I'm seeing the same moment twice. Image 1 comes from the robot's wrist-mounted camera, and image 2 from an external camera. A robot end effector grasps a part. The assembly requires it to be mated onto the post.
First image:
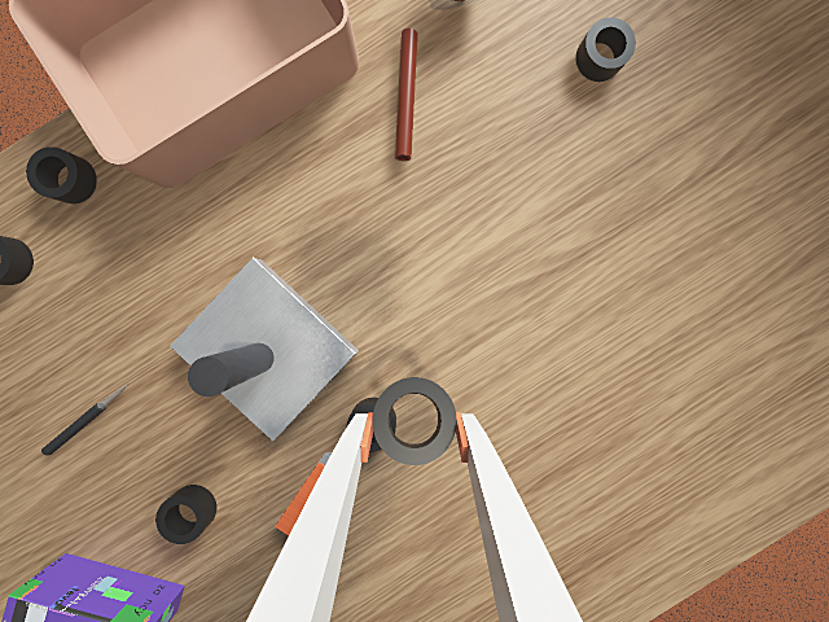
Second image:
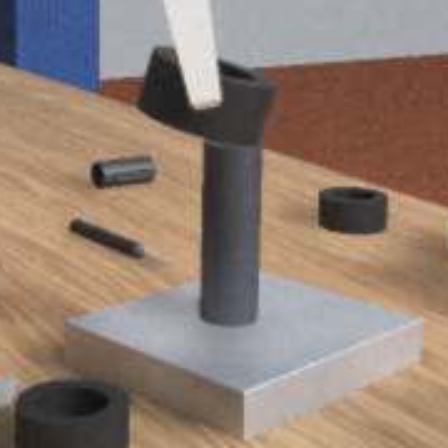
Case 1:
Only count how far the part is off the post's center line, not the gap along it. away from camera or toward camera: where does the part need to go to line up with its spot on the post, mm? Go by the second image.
away from camera, 104.5 mm
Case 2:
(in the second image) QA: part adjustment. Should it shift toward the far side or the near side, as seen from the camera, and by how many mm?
Far side, 104.5 mm
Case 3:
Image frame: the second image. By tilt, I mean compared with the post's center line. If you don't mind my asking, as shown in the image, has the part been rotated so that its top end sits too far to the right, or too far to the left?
Its top end sits 15° too far to the right.
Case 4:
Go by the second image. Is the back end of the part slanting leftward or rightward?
It slants rightward.
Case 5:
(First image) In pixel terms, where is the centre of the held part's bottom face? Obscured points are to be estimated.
[413, 418]
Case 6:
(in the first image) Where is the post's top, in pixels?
[208, 376]
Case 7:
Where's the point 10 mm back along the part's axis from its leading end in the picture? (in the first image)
[414, 419]
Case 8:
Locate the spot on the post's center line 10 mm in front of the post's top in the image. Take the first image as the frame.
[196, 380]
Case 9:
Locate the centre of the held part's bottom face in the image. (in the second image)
[197, 123]
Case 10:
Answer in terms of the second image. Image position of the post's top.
[232, 142]
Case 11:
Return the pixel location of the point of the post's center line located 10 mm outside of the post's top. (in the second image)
[233, 113]
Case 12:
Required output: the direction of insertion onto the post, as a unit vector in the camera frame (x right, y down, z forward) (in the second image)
[-0.01, 0.99, 0.13]
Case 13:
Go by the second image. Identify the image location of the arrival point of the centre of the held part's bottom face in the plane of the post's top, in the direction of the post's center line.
[195, 222]
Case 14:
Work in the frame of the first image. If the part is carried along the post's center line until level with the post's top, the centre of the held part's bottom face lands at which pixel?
[413, 402]
